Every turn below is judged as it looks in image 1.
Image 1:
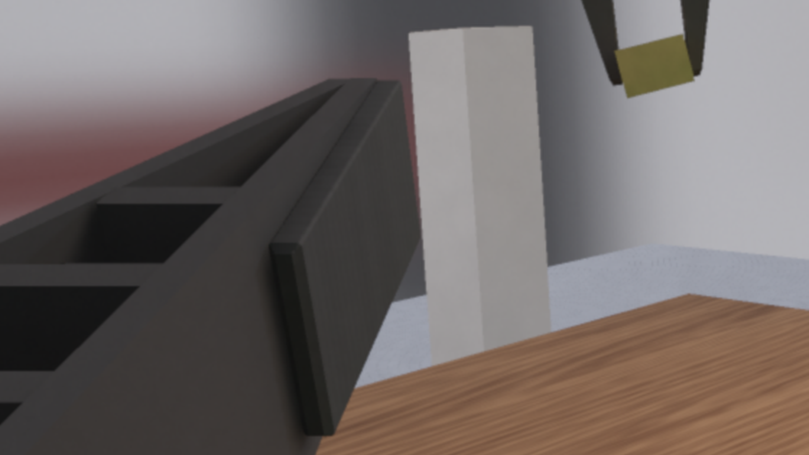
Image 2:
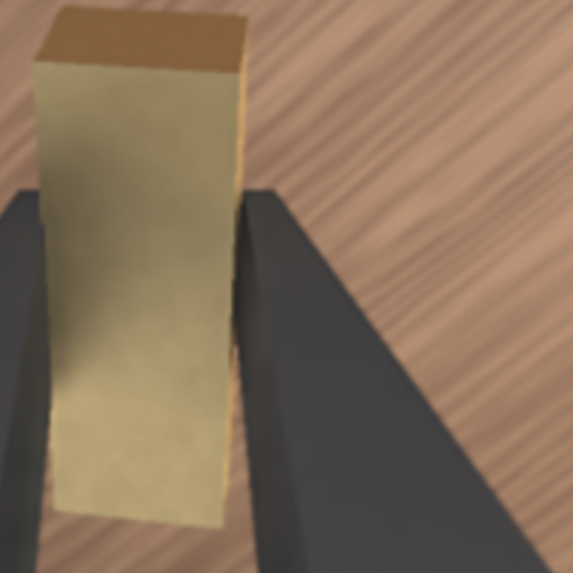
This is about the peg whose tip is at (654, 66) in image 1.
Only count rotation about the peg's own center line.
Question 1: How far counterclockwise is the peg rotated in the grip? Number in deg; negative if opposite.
8

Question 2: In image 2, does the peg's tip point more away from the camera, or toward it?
away

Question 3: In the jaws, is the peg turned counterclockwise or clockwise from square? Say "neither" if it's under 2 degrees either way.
counterclockwise
